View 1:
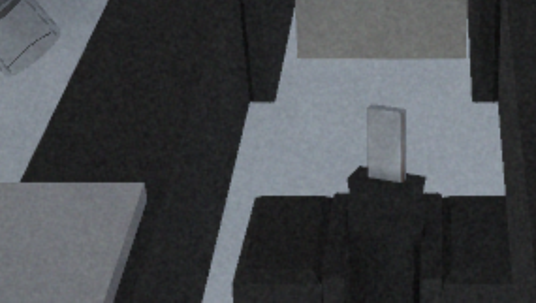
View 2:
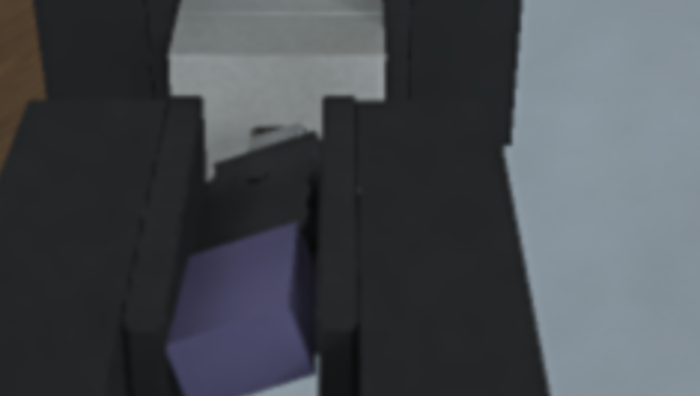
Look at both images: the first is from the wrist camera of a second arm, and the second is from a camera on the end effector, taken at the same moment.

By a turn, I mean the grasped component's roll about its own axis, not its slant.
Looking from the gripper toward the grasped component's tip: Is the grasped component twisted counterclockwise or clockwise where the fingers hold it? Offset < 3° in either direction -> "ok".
Counterclockwise

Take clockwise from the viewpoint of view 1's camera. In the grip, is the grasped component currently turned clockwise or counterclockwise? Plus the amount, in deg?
19.0° clockwise
